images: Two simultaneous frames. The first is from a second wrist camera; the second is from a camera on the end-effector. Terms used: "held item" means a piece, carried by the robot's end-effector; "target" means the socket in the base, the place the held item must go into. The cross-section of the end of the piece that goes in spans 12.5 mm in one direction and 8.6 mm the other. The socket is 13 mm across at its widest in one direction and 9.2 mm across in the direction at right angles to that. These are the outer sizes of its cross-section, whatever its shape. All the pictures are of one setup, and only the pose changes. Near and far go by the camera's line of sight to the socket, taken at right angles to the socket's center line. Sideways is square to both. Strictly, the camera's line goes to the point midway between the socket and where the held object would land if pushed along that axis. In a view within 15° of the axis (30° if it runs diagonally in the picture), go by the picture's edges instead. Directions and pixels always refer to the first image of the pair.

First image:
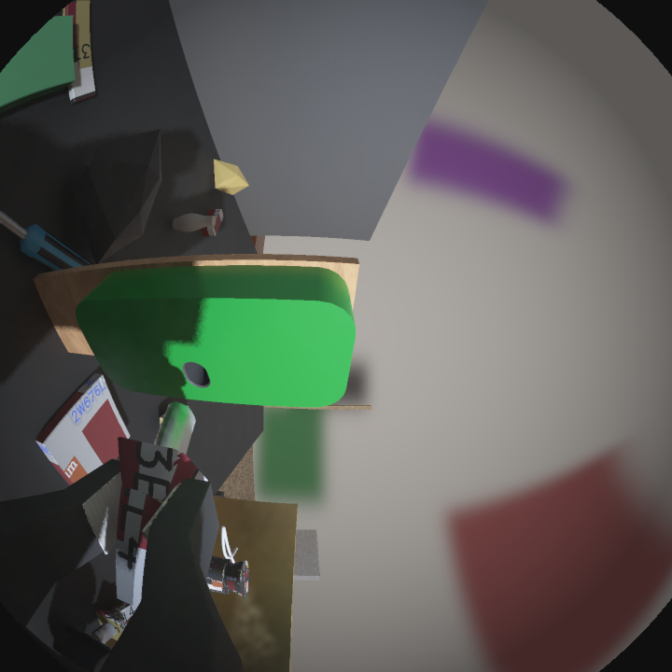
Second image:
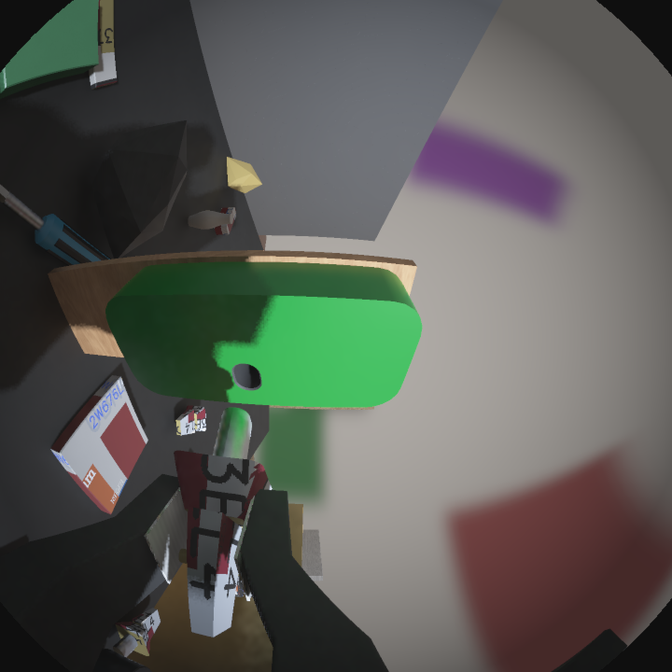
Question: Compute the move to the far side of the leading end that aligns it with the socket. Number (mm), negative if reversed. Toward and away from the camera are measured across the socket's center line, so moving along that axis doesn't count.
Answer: 0
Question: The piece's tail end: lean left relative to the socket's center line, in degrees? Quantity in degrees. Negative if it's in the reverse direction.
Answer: 0
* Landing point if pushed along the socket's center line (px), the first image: (196, 375)

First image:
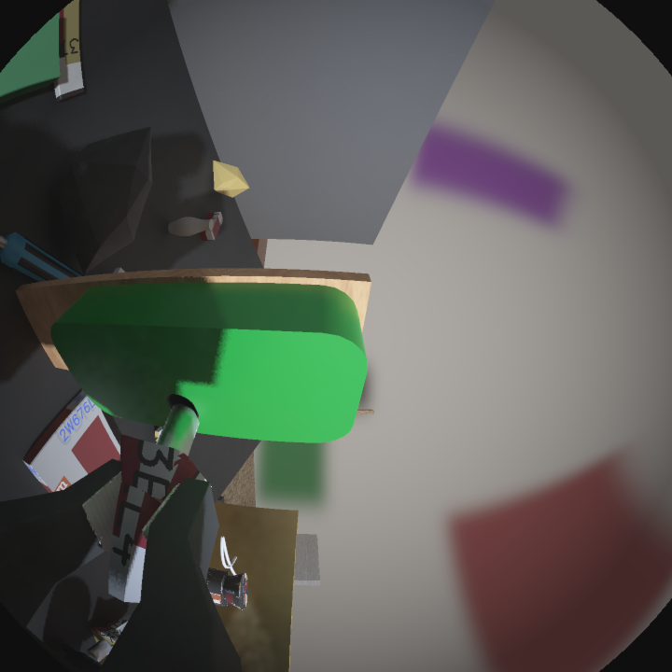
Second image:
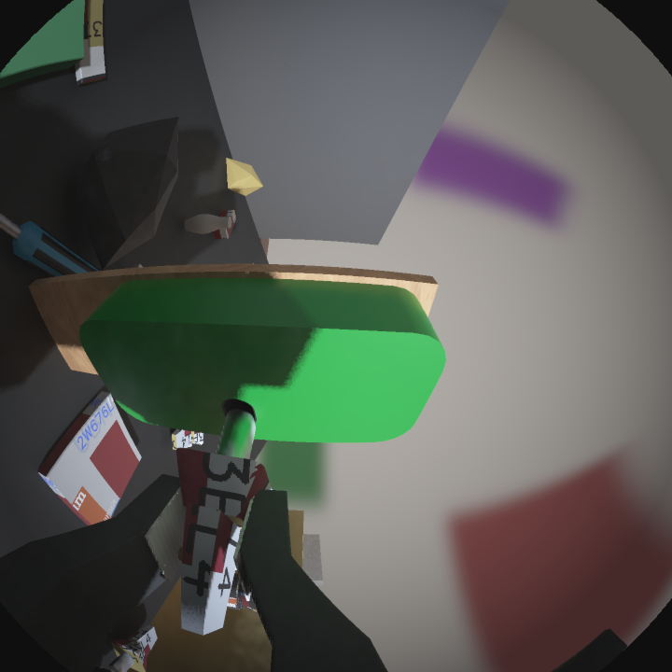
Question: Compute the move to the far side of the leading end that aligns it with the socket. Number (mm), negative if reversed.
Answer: -3
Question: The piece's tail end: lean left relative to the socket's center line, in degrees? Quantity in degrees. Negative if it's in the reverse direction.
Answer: 3
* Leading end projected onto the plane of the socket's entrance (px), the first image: (186, 413)
